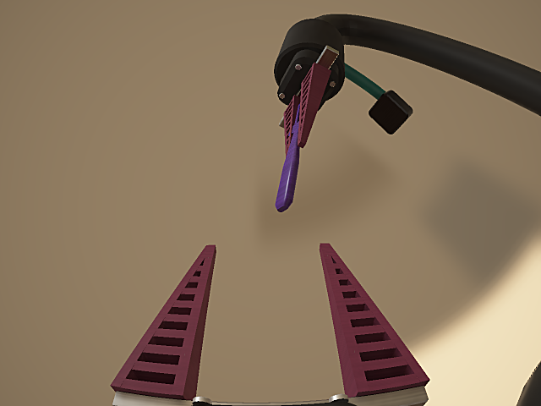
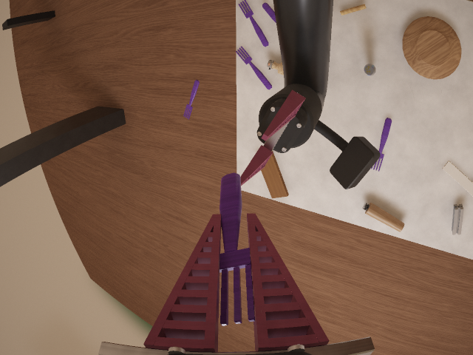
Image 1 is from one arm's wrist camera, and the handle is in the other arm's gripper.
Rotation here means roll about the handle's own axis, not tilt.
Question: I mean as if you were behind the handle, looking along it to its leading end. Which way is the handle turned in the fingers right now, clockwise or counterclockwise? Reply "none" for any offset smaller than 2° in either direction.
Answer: counterclockwise

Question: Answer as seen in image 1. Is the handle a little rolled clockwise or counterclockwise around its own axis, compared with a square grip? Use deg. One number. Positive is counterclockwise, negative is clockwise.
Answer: -15

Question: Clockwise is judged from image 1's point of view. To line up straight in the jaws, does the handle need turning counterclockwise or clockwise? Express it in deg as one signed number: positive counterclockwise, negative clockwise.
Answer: +15

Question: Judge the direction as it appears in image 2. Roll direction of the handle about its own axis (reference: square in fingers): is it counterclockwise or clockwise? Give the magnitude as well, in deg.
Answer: 15° counterclockwise
